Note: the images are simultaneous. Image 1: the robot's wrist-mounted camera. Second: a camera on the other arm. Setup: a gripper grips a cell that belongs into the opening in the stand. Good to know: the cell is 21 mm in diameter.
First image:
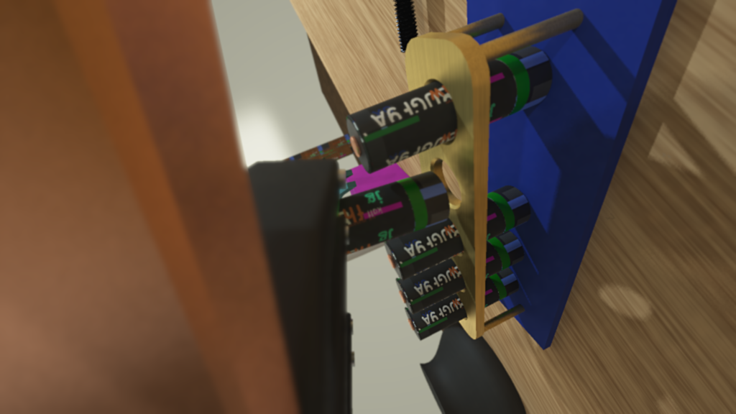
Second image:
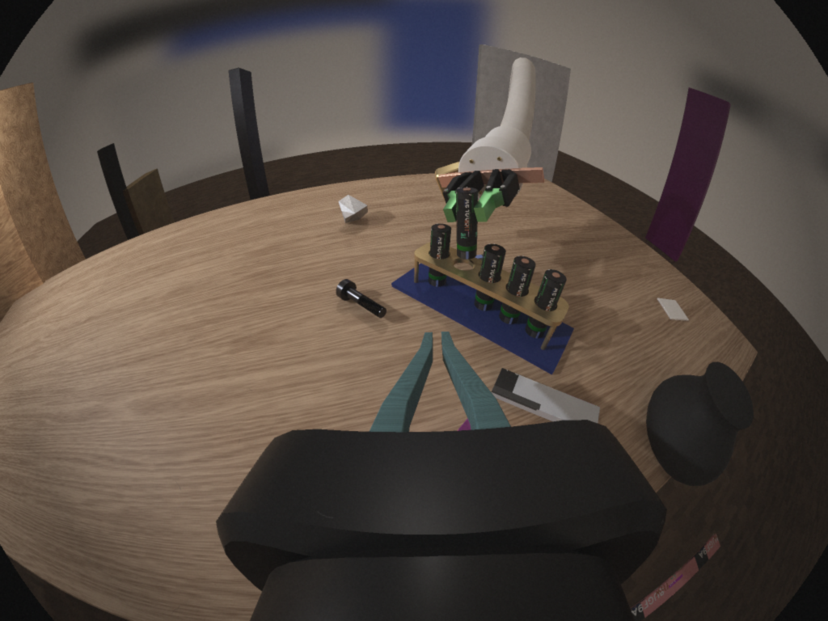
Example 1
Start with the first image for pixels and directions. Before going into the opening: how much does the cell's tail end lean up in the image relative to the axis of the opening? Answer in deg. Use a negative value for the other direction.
5
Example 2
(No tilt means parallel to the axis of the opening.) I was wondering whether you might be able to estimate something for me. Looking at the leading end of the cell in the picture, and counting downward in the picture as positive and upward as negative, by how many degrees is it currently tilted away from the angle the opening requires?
+5°
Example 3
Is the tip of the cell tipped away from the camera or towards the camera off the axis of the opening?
away
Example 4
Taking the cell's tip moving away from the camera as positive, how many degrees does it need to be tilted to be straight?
-4°
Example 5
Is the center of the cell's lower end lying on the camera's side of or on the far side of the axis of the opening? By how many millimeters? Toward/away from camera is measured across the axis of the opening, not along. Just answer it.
camera's side, 6 mm
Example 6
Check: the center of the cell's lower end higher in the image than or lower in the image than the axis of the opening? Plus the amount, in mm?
lower, 3 mm
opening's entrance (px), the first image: [444, 183]
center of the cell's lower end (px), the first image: [436, 196]
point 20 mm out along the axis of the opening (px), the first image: [402, 202]
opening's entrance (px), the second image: [463, 263]
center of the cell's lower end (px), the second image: [466, 254]
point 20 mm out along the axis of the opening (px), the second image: [465, 247]
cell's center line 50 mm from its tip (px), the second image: [467, 209]
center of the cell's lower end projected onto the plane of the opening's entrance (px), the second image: [465, 260]
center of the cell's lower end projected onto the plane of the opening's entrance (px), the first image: [453, 188]
